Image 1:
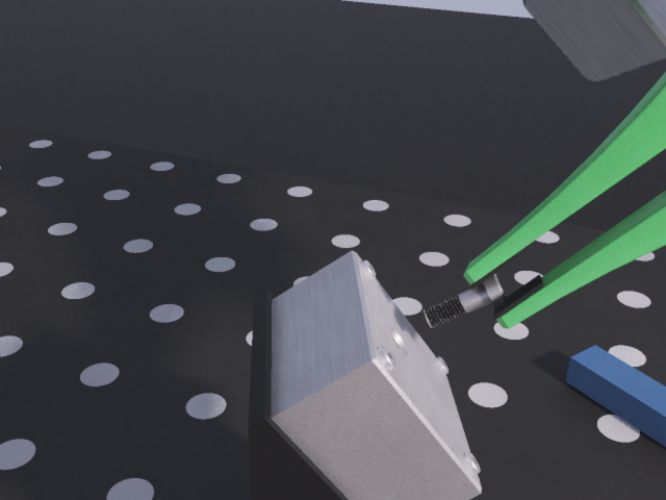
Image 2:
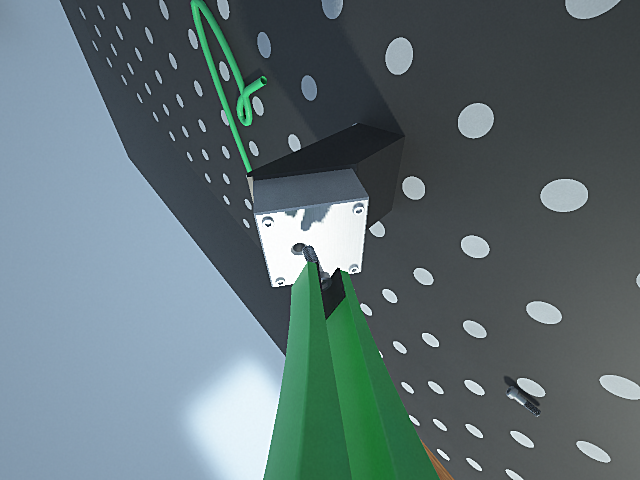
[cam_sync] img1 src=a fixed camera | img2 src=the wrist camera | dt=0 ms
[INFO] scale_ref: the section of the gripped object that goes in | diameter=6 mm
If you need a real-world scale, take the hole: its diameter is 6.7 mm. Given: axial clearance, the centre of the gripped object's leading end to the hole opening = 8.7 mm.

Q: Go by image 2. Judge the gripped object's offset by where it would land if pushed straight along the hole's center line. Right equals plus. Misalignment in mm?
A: 4.0 mm
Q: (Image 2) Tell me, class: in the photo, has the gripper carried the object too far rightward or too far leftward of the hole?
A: It has carried it too far rightward.
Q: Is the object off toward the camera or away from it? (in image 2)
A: toward
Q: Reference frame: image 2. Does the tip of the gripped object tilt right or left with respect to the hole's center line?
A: Left
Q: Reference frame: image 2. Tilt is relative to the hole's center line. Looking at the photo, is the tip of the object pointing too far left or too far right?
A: It's pointing too far left.
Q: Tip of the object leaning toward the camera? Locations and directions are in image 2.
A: Yes
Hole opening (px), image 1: x=399, y=341
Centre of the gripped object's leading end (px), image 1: x=427, y=319
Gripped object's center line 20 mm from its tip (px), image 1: x=492, y=290
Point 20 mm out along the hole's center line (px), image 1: x=461, y=305
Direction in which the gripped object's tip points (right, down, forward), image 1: [-0.89, 0.41, 0.19]
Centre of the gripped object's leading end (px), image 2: x=307, y=249
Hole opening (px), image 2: x=299, y=249
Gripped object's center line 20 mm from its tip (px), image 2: x=320, y=280
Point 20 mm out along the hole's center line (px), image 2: x=305, y=278
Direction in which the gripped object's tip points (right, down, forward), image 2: [-0.31, -0.66, 0.69]
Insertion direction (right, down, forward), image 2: [-0.19, -0.66, 0.73]
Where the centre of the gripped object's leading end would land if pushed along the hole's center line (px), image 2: x=304, y=237
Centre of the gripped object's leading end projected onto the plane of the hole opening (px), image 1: x=401, y=334
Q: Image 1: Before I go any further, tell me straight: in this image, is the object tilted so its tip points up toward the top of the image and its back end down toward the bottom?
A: Yes
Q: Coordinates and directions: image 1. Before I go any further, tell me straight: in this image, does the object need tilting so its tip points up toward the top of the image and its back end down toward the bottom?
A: No
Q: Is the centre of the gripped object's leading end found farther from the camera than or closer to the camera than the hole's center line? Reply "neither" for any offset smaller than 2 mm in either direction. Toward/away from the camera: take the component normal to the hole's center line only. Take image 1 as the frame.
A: Farther
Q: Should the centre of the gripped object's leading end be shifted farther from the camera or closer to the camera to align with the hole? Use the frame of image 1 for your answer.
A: Closer
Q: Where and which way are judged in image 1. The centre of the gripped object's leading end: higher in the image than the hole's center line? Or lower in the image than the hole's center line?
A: Higher
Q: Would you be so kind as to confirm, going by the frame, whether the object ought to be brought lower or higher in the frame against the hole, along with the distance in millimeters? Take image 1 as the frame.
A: Lower, 1.4 mm
